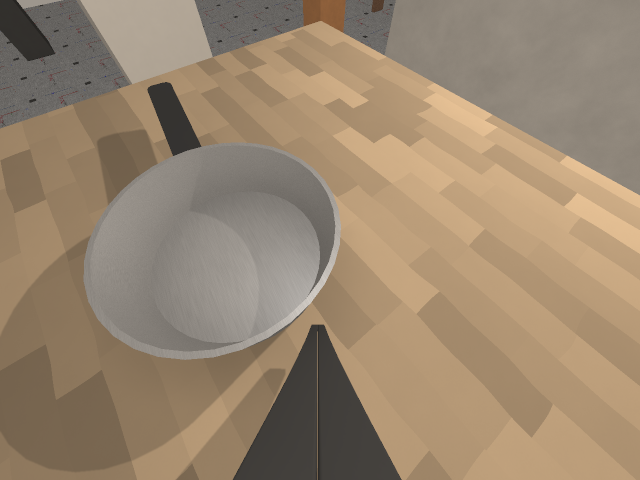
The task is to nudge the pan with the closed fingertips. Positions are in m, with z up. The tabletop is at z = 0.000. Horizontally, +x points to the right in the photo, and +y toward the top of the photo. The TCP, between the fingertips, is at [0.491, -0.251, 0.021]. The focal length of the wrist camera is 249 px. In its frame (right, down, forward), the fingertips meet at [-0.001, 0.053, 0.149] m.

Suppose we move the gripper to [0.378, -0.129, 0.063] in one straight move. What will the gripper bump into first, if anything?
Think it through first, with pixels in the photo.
Path of the gripper's tip: [317, 328] to [155, 132]
Height above the table: 0.021 m to 0.063 m
After 0.010 m, a finger hits the pan at [300, 311].
Answer: The pan

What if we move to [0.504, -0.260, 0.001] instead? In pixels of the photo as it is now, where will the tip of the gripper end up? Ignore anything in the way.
[337, 347]

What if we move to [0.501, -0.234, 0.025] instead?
[333, 298]

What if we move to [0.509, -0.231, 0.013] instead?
[344, 299]

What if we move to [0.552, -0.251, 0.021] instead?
[419, 328]

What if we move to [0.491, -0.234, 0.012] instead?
[318, 303]
